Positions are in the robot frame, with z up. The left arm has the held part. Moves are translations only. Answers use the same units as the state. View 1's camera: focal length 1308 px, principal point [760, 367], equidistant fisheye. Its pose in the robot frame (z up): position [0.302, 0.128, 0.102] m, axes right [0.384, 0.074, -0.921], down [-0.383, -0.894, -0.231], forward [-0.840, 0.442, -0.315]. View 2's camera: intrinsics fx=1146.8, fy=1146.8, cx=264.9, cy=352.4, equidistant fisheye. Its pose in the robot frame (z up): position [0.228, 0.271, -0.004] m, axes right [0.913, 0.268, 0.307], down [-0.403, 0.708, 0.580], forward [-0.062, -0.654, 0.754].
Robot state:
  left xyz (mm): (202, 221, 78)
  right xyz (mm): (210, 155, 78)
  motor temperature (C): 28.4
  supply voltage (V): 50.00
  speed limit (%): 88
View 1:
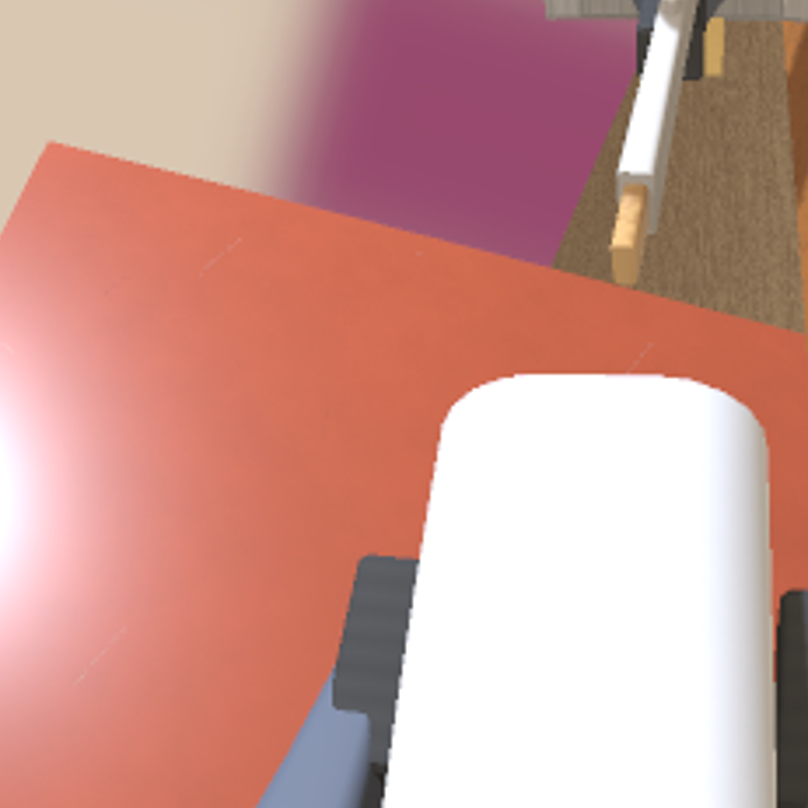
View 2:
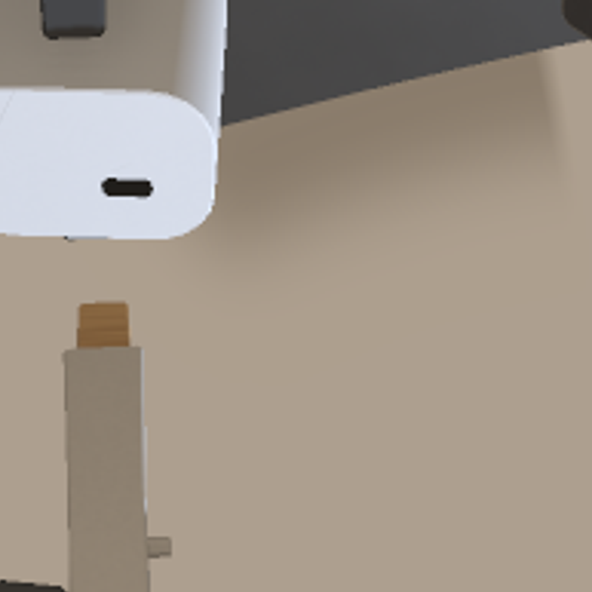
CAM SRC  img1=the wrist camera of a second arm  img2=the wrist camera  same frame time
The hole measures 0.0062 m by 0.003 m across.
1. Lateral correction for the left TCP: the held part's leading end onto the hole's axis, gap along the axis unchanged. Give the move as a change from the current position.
(-1, 0, 3)
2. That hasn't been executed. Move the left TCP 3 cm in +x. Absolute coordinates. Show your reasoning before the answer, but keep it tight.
Now at (202, 221, 78)
Move by (30, 0, 0)
x: 202 + 30 = 232
y: 221 + 0 = 221
z: 78 + 0 = 78
So: (232, 221, 78)
